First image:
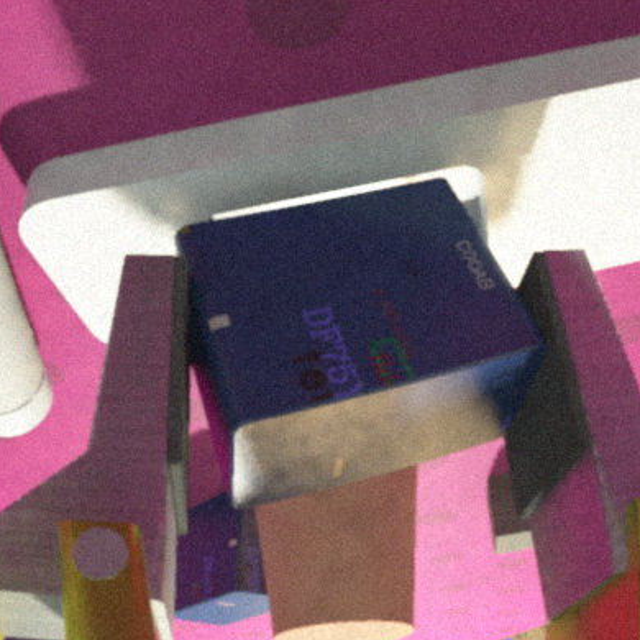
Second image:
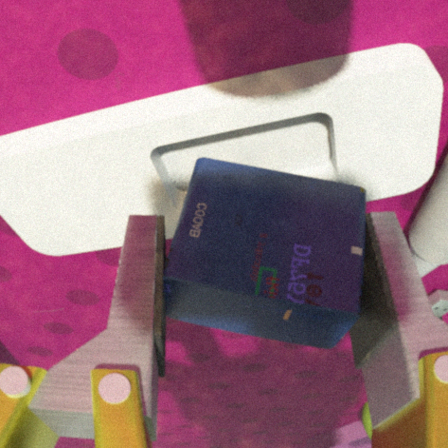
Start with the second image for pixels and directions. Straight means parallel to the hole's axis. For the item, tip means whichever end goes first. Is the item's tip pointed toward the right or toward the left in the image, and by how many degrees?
Toward the right, 15°
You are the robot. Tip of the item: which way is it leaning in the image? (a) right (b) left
a
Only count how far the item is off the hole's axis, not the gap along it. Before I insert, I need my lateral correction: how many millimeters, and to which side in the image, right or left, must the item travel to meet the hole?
5 mm, left
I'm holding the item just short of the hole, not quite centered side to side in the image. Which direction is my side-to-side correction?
Leftward.
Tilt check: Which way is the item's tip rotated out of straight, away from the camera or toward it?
The tip is rotated 2° toward the camera.
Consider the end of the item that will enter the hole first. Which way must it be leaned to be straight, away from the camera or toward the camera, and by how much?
Away from the camera, 2°
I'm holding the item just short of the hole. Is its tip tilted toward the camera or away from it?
Toward the camera.
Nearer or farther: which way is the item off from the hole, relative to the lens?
Farther
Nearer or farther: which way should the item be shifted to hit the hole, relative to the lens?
Nearer
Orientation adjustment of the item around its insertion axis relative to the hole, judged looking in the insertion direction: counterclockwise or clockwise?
counterclockwise
